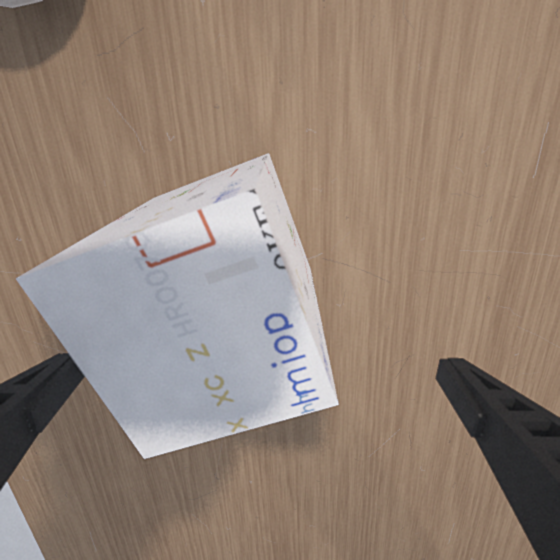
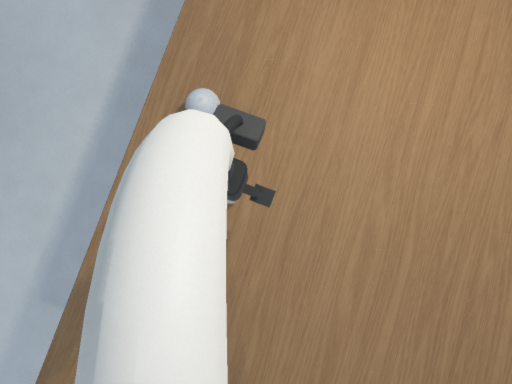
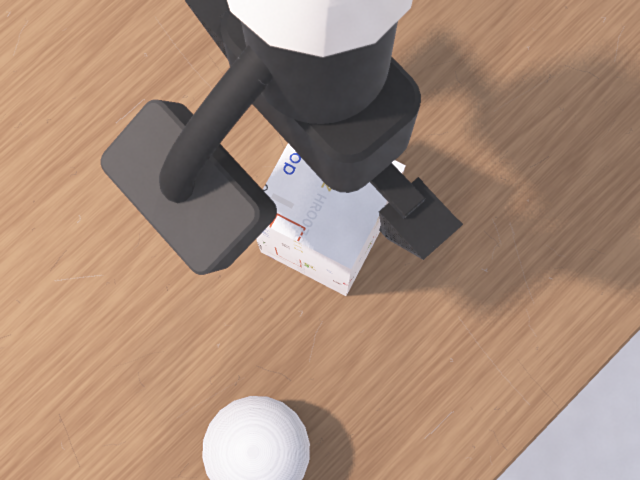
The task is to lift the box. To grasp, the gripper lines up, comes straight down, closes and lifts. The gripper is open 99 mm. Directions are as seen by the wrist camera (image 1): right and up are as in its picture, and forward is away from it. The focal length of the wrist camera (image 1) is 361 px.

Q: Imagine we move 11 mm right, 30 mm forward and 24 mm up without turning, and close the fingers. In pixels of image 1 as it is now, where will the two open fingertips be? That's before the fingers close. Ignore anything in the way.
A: (159, 278) and (430, 281)

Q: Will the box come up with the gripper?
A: No.

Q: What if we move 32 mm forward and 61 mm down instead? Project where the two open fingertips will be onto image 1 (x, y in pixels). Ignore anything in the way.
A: (132, 507) and (399, 509)

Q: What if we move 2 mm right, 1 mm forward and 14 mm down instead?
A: (92, 413) and (442, 417)

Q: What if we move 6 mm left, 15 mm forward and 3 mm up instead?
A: (90, 342) and (396, 346)
